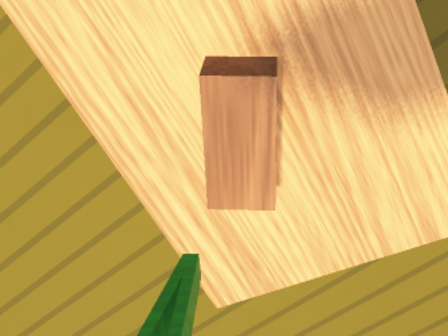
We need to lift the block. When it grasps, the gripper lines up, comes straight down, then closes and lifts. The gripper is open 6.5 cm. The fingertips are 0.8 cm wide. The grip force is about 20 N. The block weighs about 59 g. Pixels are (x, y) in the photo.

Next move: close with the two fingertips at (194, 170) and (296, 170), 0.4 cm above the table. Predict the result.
It's held firmly, and lifts cleanly.
